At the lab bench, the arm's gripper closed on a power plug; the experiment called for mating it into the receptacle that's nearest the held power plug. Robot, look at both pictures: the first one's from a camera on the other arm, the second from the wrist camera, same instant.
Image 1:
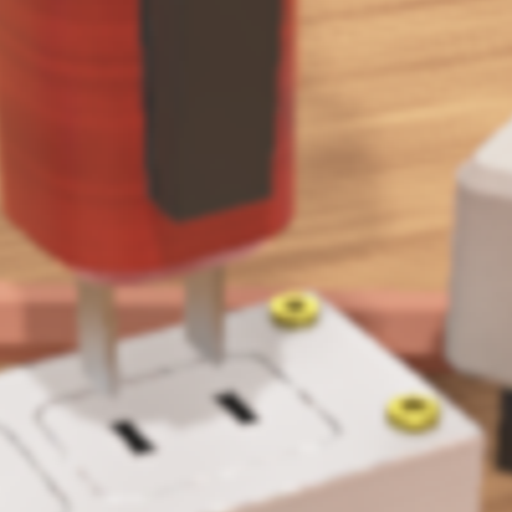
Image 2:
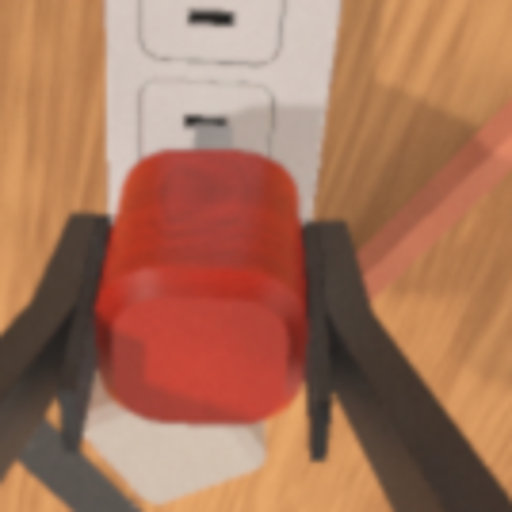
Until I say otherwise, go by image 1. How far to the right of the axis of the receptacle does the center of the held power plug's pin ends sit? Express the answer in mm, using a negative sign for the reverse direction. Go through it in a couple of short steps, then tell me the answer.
Tip at (153, 369), receptacle at (185, 422)
Gap along the axis ≈ 6.5 mm
Pushed straight in, it lands at (155, 421)
Its miss has a component of 29.6 px left
Scale that way ≈ 9.15 px/mm
Offset = 29.6 / 9.15 = 3.2 mm
=> -3.2

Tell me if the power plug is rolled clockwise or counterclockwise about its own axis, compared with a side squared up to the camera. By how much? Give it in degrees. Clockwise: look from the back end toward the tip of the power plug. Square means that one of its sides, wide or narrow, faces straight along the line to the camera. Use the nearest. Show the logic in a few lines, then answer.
Across its tip, its midline runs from (94, 387) to (211, 352)
Square to the camera, that would run from (87, 372) to (219, 367)
So it's rolled about 27° counterclockwise
=> 27° counterclockwise

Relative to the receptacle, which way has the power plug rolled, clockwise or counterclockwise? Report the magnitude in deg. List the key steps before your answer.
Across its tip, its midline runs from (94, 387) to (211, 352)
Matched to the receptacle, that would run from (93, 386) to (212, 353)
So it's rolled about 2° counterclockwise
=> 2° counterclockwise

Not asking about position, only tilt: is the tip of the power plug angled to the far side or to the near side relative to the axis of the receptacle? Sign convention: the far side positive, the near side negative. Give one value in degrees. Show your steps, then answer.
If it were straight, the power plug would be seen about 60° from end-on
It's seen about 60° from end-on
Its back end leans 60 - 60 = 0°
=> 0
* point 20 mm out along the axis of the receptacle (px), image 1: (180, 255)
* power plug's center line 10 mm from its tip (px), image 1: (150, 285)
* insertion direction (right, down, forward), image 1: [0.04, 0.79, 0.61]
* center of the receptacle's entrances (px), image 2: (204, 154)
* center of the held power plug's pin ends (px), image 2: (213, 160)
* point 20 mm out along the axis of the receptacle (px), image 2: (198, 218)
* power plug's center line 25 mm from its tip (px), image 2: (207, 248)
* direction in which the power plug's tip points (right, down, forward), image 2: [0.04, -0.59, 0.81]
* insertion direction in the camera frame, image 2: [0.04, -0.59, 0.81]
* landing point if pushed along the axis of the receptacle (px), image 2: (215, 141)
